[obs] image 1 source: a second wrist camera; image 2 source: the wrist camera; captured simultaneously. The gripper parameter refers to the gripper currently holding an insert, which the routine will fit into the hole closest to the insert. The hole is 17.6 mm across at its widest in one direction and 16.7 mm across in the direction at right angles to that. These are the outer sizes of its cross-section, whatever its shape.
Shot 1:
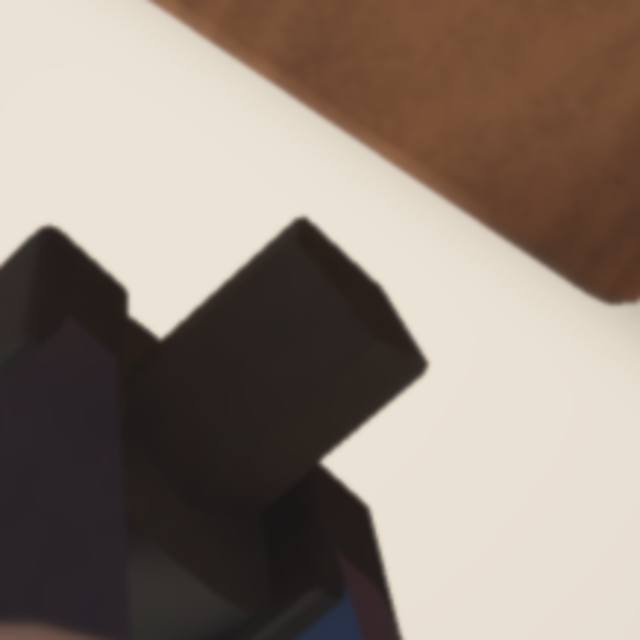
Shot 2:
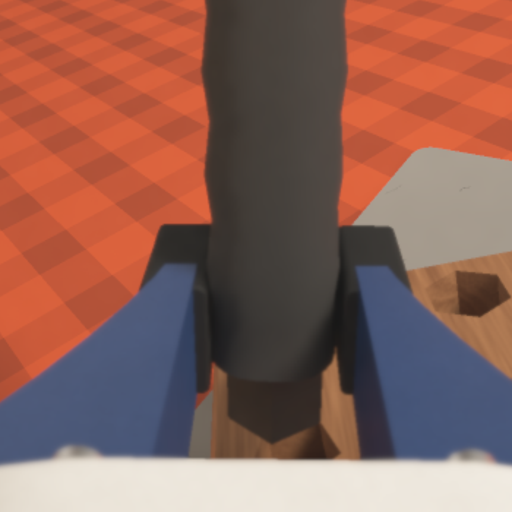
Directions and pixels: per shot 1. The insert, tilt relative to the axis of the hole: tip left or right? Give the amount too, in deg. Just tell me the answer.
11 degrees right

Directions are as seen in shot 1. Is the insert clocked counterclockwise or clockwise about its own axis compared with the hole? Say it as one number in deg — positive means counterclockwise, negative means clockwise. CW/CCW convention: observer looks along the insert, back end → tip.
-7

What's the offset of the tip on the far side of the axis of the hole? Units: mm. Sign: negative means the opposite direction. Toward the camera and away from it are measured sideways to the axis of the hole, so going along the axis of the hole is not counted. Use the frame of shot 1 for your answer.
-1.8

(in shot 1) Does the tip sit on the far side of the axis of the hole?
no
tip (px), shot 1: (358, 288)
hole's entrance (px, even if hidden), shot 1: (429, 150)
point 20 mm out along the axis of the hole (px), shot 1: (282, 339)
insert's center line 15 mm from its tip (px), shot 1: (225, 404)
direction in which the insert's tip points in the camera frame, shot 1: [0.70, -0.66, -0.27]
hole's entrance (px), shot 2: (294, 450)
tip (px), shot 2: (275, 411)
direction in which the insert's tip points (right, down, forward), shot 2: [-0.01, 0.93, 0.37]
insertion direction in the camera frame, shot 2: [0.18, 0.91, 0.38]
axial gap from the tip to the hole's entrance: 12.0 mm
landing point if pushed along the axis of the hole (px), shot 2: (286, 461)
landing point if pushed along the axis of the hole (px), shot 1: (450, 171)

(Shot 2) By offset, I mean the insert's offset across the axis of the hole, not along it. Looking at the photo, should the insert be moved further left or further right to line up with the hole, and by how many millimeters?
Further right, 1.9 mm

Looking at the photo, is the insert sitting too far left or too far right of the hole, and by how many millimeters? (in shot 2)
Too far left, 1.9 mm
